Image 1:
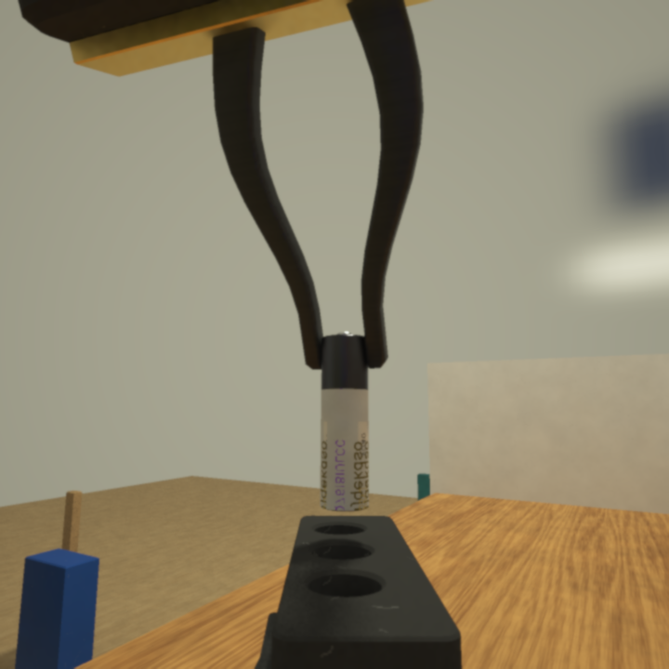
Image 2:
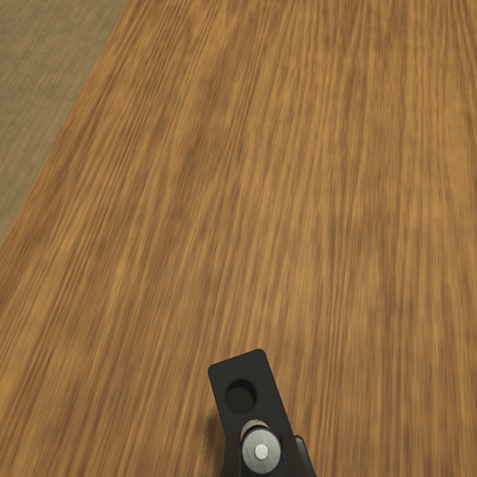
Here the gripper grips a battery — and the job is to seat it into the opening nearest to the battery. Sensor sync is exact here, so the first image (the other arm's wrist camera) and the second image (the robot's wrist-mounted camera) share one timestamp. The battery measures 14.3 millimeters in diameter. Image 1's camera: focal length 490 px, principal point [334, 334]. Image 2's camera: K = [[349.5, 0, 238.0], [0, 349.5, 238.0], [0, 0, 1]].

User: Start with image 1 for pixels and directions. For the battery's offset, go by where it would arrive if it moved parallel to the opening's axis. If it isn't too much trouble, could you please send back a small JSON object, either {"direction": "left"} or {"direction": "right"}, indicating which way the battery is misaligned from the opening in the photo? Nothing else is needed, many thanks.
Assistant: {"direction": "right"}
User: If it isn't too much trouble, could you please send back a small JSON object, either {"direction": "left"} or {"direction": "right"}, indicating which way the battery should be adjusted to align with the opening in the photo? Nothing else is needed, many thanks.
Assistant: {"direction": "left"}
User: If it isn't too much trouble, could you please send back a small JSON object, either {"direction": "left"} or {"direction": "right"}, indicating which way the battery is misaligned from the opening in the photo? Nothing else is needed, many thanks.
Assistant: {"direction": "right"}
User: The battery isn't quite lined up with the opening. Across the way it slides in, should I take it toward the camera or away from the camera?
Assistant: toward
